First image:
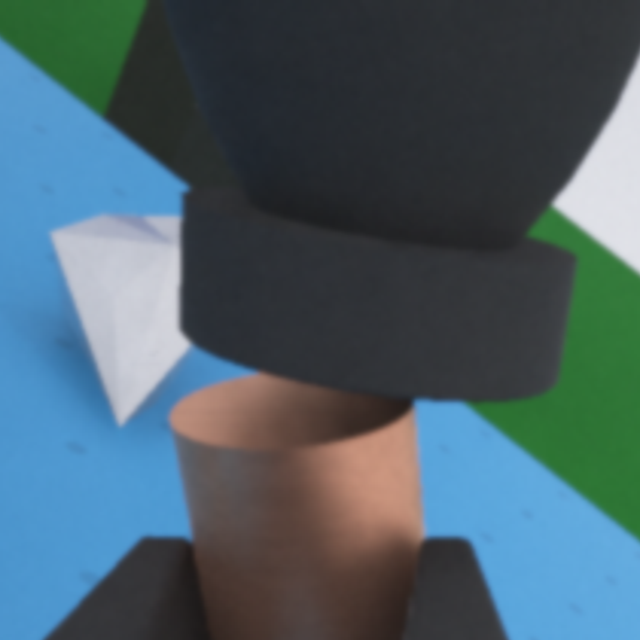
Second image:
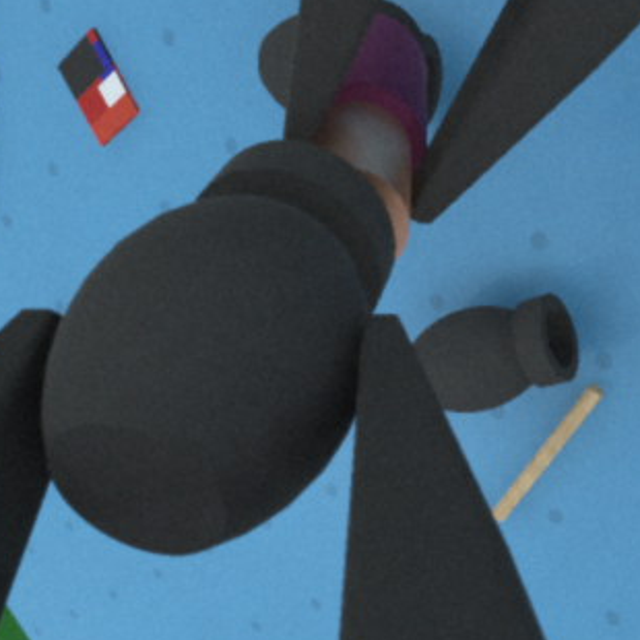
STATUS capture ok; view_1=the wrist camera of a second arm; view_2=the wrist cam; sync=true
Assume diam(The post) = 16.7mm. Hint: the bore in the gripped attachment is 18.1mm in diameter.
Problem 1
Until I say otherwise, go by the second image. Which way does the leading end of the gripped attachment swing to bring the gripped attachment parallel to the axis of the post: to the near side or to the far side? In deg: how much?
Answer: Far side, 4°

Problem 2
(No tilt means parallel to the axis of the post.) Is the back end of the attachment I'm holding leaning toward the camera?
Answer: No.

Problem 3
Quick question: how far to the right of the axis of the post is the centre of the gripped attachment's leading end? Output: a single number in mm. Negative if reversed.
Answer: -6

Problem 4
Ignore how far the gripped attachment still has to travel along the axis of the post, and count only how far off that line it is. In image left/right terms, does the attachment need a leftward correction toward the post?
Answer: No

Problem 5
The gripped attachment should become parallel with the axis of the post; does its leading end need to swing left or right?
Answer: Left

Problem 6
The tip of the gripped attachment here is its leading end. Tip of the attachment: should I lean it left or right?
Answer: Left.
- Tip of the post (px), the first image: [293, 405]
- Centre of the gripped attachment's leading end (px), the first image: [373, 353]
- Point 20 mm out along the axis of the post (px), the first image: [250, 81]
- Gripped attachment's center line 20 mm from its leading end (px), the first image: [403, 28]
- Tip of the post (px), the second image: [348, 225]
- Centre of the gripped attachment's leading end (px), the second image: [302, 233]
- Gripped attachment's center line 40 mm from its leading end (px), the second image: [181, 425]
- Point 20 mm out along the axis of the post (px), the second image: [338, 305]
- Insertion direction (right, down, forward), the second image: [0.00, -0.68, 0.73]
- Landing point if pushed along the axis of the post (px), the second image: [304, 224]
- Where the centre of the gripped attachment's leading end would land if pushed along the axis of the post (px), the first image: [376, 392]

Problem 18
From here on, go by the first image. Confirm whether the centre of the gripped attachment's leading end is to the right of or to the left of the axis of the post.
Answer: Right
